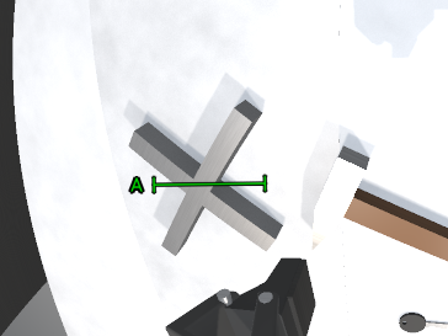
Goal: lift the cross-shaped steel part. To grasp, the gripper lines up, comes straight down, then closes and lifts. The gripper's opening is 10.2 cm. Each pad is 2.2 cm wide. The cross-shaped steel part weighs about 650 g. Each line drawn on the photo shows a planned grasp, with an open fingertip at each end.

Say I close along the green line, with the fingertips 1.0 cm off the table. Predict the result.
It's held firmly, and lifts cleanly.
